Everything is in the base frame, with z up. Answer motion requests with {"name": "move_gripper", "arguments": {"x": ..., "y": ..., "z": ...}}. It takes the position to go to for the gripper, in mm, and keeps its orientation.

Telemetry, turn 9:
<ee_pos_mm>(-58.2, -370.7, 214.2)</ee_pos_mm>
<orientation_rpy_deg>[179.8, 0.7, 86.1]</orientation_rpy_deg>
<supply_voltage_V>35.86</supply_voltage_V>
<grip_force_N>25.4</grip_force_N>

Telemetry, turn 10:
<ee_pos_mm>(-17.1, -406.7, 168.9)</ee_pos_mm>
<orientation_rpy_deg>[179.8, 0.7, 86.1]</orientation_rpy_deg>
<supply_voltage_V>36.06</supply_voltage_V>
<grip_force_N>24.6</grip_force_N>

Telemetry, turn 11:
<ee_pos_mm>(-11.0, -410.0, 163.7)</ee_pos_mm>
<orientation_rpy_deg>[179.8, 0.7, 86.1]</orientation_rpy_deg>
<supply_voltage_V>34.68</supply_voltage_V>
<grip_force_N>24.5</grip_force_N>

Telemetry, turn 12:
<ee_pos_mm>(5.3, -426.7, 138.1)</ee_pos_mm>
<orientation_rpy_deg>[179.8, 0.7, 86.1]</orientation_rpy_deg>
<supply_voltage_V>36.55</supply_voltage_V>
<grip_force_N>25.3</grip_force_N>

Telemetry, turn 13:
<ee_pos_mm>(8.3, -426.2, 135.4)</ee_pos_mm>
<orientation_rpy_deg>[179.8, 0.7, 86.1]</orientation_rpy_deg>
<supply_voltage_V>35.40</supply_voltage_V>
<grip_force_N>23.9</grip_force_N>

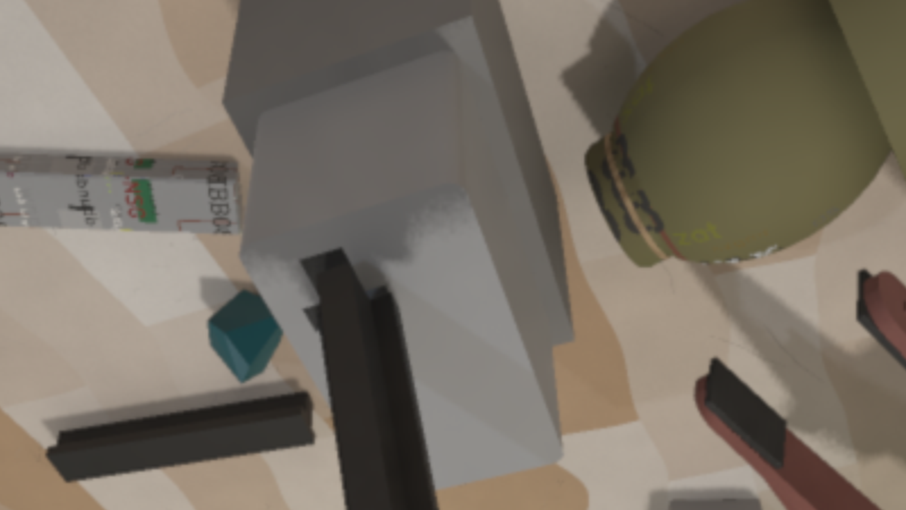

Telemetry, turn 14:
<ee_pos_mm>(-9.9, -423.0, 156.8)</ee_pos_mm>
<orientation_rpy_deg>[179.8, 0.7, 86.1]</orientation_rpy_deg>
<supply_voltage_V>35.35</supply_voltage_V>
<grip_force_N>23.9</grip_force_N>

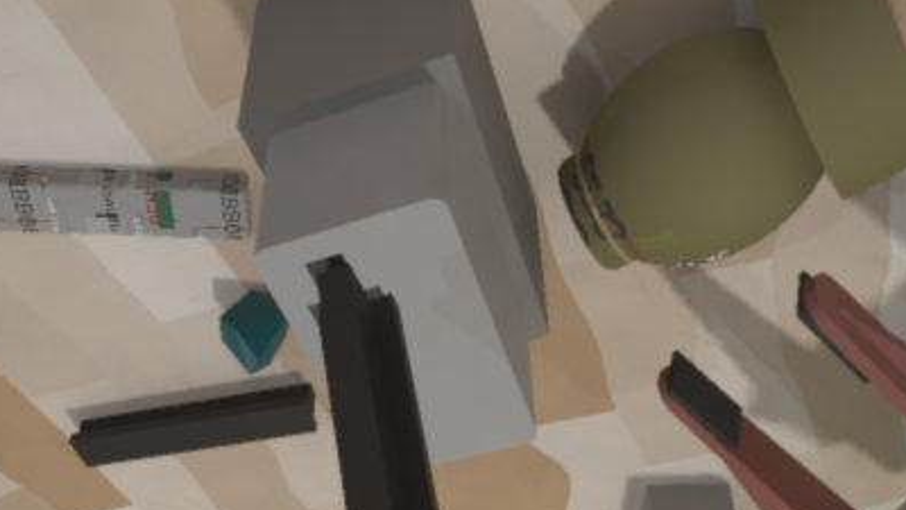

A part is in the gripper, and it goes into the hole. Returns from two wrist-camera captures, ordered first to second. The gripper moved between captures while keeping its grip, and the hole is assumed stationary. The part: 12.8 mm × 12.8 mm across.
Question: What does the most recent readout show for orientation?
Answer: [179.8, 0.7, 86.1]
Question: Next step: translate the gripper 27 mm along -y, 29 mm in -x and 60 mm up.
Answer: {"name": "move_gripper", "arguments": {"x": -38.9, "y": -450.0, "z": 216.8}}
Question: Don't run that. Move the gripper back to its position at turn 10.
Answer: {"name": "move_gripper", "arguments": {"x": -17.1, "y": -406.7, "z": 168.9}}
